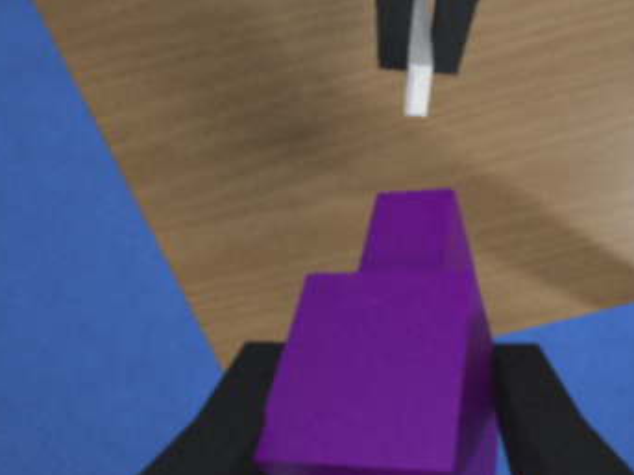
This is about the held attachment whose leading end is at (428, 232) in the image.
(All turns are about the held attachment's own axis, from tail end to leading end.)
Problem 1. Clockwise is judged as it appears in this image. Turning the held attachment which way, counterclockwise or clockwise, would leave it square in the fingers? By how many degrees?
Clockwise, 15°
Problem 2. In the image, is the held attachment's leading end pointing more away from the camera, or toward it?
Away
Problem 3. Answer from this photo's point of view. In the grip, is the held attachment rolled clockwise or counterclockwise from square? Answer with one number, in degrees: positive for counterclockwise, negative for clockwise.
15
